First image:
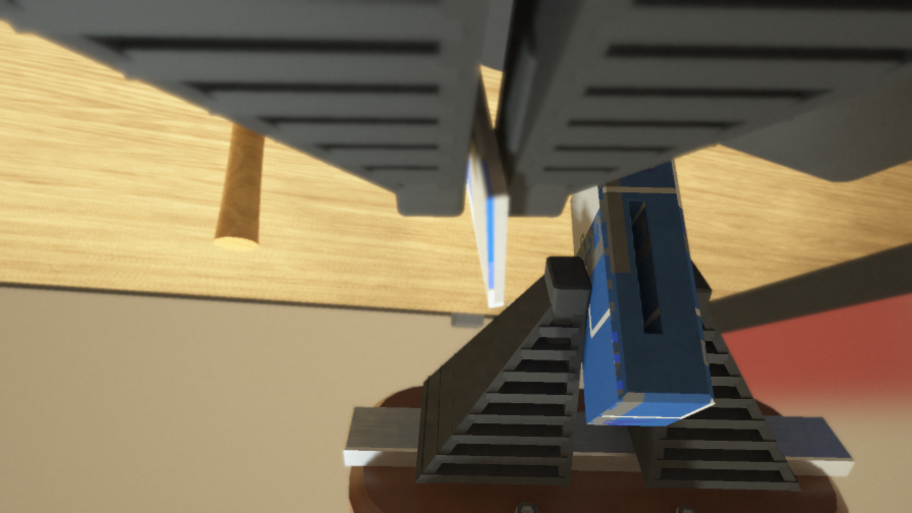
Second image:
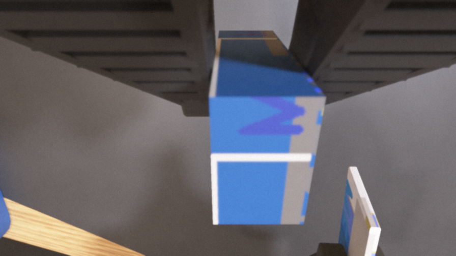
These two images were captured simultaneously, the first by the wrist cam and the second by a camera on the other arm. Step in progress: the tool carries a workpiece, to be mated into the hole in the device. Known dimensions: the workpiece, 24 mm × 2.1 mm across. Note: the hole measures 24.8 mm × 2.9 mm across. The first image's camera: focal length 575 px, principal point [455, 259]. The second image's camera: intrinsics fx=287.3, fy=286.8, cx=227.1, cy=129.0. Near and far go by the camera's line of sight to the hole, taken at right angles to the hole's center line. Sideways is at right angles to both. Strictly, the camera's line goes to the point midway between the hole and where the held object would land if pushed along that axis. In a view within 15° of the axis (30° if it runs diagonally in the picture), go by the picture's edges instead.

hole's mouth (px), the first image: [645, 263]
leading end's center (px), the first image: [482, 232]
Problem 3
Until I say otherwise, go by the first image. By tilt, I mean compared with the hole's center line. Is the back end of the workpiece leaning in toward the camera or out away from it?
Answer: toward
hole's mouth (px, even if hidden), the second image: [253, 153]
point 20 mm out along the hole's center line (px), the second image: [250, 214]
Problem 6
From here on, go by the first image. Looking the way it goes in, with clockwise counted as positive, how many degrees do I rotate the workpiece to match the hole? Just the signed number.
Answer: +10
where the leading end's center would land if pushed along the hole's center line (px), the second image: [373, 155]
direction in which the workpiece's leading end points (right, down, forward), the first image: [0.06, 0.39, 0.92]
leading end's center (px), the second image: [362, 192]
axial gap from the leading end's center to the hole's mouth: 11.5 mm
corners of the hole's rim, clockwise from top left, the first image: [628, 200], [645, 200], [663, 333], [645, 333]
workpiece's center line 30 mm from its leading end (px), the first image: [476, 107]
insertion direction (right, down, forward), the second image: [0.00, -0.88, -0.48]
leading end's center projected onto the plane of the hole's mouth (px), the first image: [478, 263]
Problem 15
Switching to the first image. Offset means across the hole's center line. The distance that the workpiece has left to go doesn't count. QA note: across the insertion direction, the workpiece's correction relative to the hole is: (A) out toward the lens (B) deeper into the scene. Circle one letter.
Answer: B
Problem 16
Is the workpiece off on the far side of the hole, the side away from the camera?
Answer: No
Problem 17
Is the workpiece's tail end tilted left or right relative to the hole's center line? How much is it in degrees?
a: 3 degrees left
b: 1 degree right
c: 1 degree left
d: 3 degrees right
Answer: a
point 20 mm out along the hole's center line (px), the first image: [689, 204]
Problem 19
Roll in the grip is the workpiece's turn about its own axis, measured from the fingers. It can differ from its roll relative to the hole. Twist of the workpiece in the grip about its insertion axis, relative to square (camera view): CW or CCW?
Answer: CCW
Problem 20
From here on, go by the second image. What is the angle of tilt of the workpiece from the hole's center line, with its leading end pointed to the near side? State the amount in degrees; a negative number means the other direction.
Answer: 0
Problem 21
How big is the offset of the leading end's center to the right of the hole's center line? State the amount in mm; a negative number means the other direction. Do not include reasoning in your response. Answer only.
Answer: 27.0
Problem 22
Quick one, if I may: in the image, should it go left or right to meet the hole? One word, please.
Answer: left
